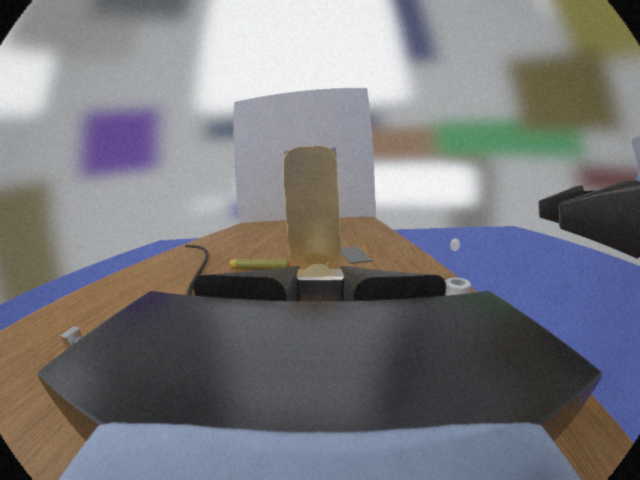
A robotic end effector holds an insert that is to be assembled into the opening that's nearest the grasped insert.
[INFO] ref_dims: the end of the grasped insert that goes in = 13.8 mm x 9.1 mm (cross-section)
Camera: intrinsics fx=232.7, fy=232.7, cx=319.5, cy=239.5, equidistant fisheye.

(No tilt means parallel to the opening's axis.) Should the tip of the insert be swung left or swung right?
It should be swung right.

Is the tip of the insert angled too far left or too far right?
Too far left

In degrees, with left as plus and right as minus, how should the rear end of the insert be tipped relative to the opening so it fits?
+2°

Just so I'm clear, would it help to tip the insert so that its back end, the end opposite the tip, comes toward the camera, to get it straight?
No
